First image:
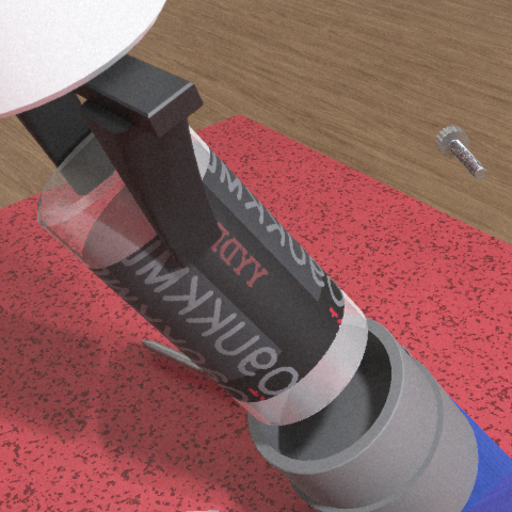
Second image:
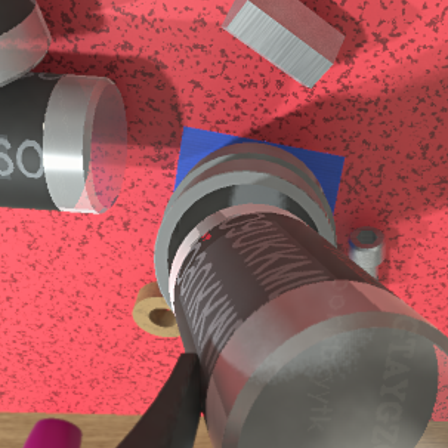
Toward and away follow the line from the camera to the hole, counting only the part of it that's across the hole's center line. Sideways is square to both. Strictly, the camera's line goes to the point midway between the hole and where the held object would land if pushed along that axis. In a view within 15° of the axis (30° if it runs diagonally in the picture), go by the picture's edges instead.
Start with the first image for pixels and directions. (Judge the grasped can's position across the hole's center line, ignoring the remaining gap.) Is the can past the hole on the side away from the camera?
Yes

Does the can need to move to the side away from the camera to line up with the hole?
No

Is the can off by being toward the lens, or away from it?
Away from the lens, 1 mm.

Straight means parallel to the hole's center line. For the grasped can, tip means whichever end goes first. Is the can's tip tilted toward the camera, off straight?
Yes.

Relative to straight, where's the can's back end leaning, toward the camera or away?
It's leaning away from the camera.

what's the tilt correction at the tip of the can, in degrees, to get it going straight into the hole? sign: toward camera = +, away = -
-13°

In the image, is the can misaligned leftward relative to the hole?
No

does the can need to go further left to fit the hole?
yes

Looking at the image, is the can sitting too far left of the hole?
No
